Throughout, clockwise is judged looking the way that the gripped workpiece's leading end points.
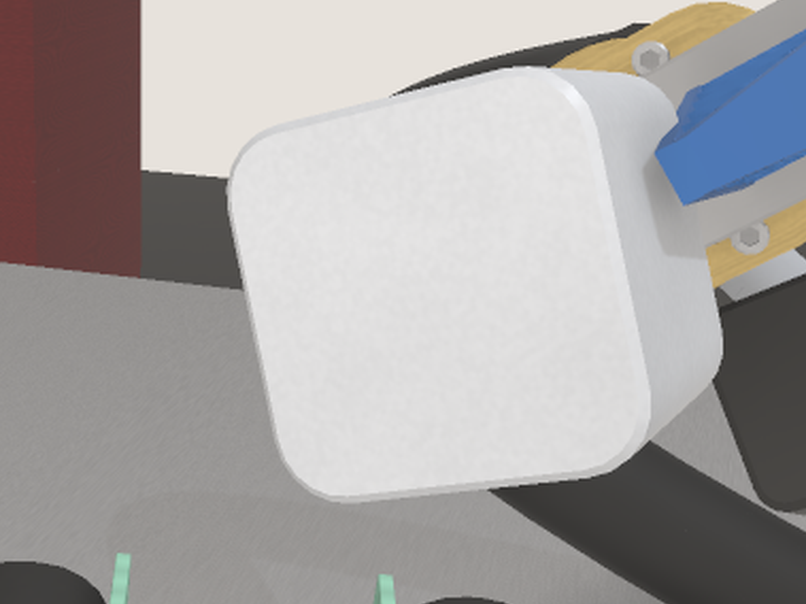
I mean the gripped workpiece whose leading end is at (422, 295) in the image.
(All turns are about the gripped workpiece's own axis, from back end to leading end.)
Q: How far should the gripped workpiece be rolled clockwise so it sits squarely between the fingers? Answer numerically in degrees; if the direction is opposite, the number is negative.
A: 17
